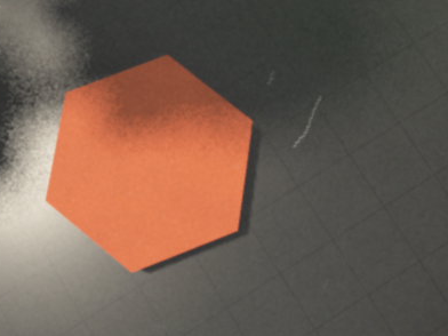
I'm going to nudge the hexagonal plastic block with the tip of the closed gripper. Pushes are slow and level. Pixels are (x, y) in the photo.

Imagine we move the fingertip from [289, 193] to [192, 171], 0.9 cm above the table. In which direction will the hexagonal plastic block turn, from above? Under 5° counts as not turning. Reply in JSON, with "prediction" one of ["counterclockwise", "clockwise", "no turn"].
{"prediction": "no turn"}
